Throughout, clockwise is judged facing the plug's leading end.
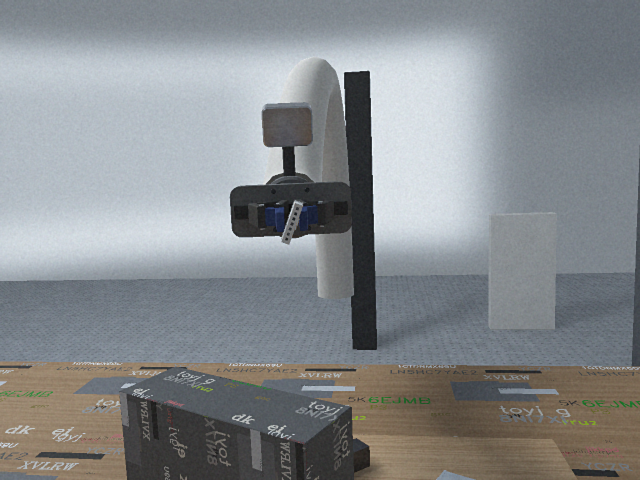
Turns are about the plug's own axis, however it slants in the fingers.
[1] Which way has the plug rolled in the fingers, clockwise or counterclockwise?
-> Clockwise
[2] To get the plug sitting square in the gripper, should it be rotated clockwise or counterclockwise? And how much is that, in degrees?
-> 22 deg counterclockwise
